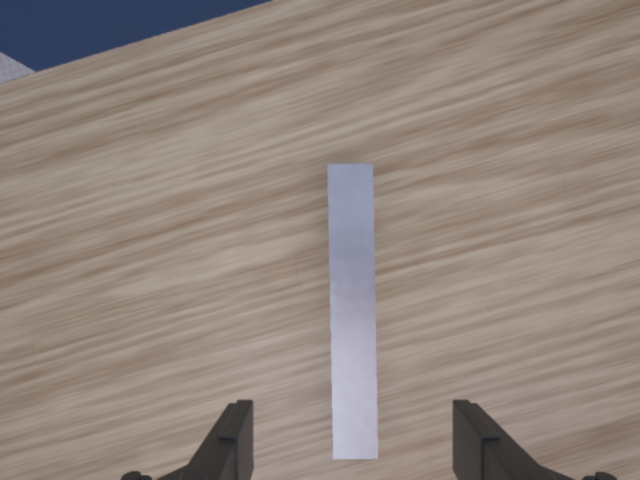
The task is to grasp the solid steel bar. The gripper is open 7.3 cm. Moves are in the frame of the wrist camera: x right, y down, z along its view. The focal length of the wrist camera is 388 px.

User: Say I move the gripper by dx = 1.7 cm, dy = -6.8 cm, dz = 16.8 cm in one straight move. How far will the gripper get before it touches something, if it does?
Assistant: All the way

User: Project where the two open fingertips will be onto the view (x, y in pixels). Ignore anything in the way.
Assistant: (311, 245) and (402, 244)

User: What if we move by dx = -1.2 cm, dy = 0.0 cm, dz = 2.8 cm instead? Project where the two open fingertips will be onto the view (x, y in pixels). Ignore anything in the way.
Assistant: (236, 403) and (402, 403)

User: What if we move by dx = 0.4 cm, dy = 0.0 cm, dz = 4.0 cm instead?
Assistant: (277, 392) and (432, 391)

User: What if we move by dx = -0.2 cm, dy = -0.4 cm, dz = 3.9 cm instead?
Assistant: (262, 384) and (418, 384)

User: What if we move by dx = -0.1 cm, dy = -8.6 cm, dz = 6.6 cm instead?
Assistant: (271, 214) and (407, 214)

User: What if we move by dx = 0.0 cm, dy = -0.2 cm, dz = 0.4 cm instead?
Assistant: (255, 425) and (448, 425)

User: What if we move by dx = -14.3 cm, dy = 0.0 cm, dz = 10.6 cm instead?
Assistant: (58, 352) and (171, 351)

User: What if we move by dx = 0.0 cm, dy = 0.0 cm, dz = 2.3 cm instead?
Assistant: (263, 407) and (433, 407)

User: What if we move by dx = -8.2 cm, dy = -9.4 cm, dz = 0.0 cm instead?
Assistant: (33, 181) and (230, 179)
